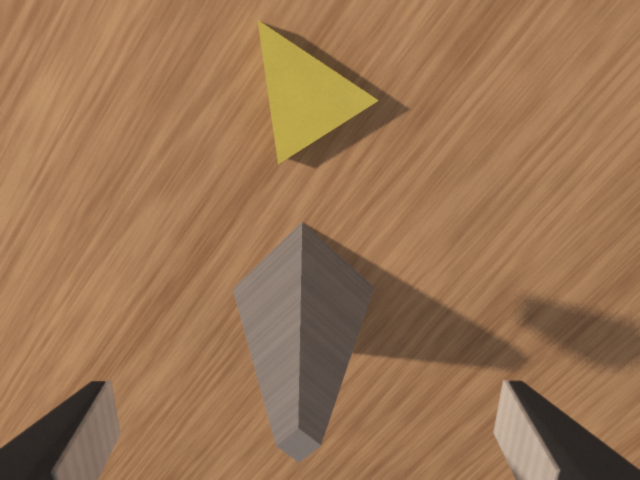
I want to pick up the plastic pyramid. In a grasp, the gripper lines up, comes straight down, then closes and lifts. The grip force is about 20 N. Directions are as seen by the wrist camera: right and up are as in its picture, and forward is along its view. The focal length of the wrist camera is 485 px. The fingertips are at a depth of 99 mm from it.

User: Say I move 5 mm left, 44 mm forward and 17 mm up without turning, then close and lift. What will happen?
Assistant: The fingers miss it, and close on air.
